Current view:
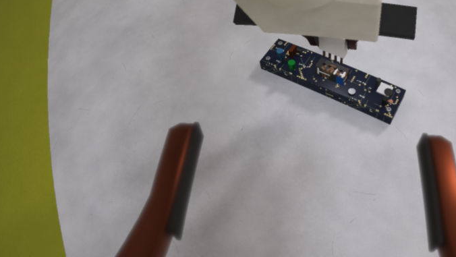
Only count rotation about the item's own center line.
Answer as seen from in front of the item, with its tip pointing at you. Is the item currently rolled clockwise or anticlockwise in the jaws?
anticlockwise

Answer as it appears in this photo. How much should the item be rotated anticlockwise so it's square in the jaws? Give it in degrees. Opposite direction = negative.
18

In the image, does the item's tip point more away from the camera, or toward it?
away

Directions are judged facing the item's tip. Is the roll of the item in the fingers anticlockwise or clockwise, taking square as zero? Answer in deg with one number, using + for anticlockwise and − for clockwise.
18

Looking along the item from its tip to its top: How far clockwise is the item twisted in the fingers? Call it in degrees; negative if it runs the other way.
-18
